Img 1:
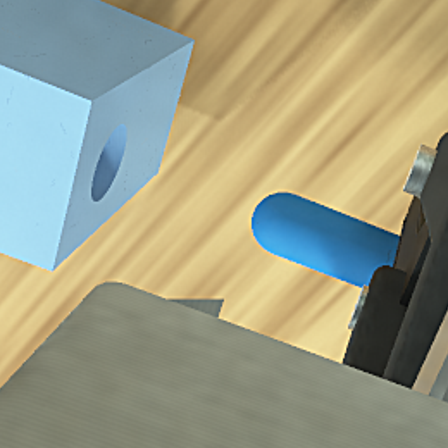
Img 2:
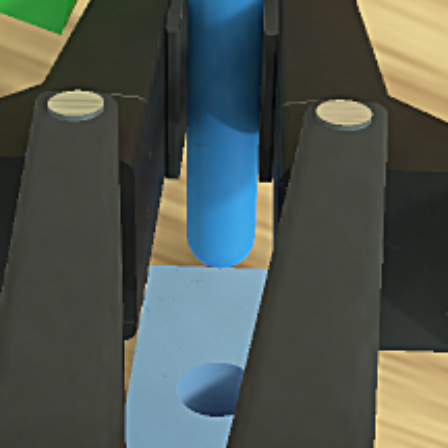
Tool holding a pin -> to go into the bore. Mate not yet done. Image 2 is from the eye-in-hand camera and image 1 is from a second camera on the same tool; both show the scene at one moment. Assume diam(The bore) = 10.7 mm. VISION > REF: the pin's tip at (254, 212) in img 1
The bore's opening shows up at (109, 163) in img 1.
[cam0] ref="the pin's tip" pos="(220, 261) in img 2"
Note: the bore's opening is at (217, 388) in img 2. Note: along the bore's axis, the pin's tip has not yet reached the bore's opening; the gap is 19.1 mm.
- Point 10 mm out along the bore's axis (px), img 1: (184, 192)
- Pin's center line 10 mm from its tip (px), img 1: (324, 239)
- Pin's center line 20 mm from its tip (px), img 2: (223, 122)
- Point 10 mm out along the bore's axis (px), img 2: (218, 328)
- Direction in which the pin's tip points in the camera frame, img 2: [-0.03, 0.89, 0.45]
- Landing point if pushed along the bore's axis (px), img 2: (217, 378)
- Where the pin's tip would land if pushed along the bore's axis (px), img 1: (115, 158)
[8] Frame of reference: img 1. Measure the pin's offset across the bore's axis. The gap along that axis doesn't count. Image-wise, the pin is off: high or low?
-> High
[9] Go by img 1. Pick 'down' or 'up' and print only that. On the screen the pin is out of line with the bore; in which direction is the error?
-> up
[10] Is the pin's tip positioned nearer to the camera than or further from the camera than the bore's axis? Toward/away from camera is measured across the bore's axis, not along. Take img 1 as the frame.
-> Further
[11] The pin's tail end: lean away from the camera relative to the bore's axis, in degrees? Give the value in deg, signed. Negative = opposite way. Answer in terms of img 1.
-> 0
